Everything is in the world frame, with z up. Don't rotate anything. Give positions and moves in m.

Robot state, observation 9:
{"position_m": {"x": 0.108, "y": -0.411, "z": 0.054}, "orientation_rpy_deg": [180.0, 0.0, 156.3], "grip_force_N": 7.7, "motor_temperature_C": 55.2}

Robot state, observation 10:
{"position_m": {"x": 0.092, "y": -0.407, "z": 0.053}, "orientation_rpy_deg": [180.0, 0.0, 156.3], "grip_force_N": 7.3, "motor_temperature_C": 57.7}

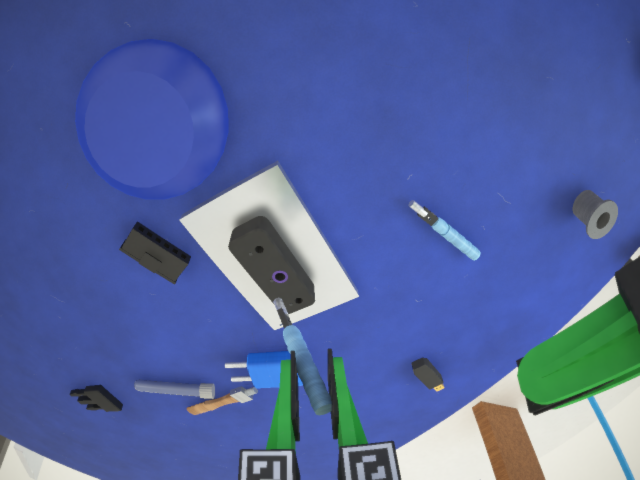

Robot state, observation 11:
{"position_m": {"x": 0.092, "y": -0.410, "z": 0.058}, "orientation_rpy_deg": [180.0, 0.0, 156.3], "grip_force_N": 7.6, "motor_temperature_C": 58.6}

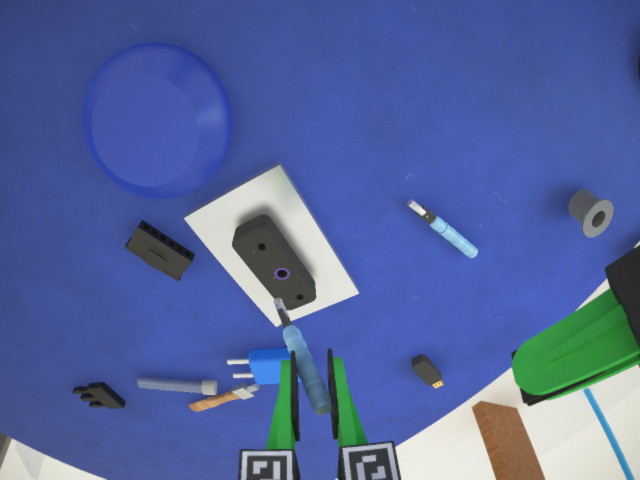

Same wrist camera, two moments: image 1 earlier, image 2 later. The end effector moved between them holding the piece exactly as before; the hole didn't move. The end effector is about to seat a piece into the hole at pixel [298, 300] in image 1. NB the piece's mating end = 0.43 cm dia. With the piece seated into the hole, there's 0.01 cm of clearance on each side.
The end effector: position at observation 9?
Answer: {"x": 0.108, "y": -0.411, "z": 0.054}
